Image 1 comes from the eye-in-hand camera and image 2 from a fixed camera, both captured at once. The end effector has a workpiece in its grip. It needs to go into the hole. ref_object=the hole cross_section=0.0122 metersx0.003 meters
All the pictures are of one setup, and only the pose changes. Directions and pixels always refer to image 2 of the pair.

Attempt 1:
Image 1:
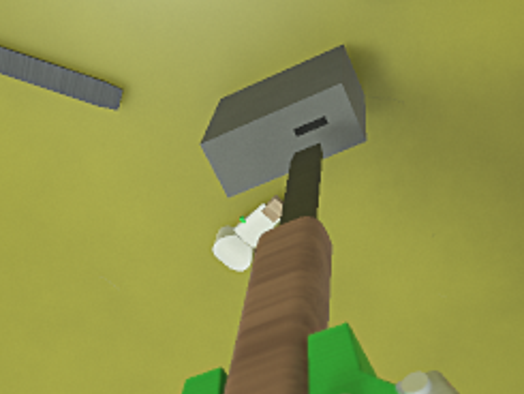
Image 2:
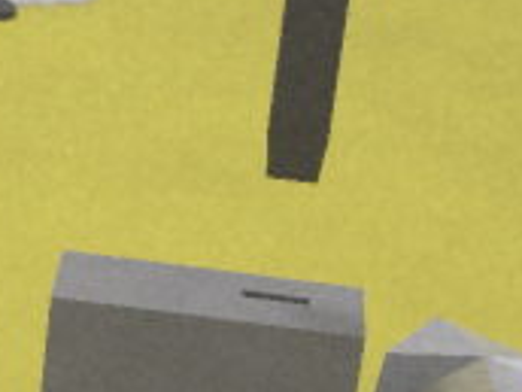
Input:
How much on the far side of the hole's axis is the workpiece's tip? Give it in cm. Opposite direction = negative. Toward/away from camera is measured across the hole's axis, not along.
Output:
0.00

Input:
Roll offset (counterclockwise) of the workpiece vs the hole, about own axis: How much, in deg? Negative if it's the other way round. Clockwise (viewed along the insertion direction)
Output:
0

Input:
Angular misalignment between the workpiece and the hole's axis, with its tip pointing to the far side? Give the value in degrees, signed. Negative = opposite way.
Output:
0
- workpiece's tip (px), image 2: [291, 180]
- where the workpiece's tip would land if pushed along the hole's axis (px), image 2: [275, 297]

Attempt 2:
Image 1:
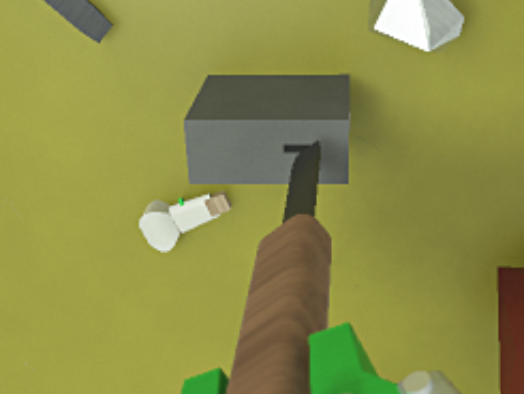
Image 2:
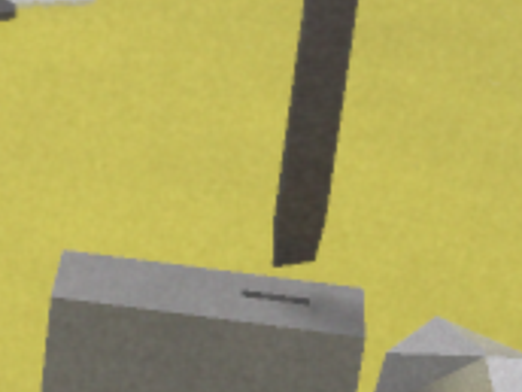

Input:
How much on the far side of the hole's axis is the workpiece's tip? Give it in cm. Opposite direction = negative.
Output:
0.22

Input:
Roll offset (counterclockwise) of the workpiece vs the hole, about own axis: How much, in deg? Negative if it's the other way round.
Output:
38

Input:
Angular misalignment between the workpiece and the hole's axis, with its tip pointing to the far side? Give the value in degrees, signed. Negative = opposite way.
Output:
0
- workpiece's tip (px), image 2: [293, 263]
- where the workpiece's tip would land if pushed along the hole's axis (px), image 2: [289, 294]

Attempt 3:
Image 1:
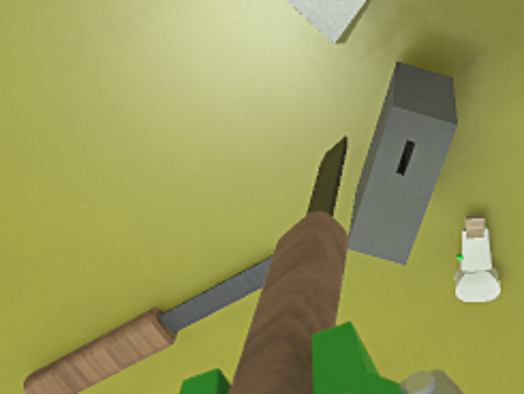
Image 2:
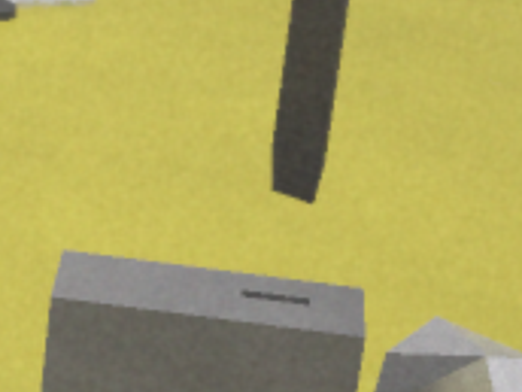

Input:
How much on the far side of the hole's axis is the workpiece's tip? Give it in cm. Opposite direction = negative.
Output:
2.38

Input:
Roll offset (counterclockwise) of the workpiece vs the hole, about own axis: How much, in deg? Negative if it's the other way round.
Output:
-31

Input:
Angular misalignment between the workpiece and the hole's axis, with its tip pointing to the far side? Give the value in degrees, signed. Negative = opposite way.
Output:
0
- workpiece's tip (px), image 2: [292, 196]
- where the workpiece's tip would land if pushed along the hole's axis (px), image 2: [284, 249]
